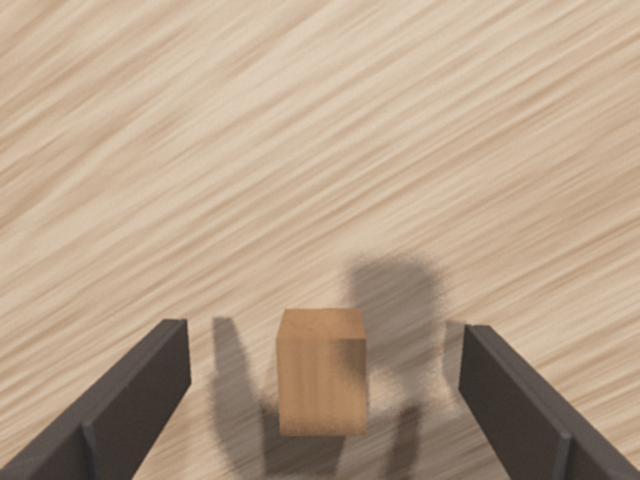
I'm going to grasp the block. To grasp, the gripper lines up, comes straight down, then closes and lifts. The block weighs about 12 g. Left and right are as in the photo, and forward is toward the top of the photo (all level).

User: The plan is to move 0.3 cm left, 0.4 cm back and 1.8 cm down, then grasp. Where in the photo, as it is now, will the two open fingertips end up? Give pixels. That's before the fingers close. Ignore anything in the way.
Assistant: (203, 333) and (430, 337)

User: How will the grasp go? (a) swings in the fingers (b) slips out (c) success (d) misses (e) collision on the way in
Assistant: c

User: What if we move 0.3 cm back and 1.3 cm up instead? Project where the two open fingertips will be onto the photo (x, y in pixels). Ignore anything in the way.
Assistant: (172, 387) and (478, 394)
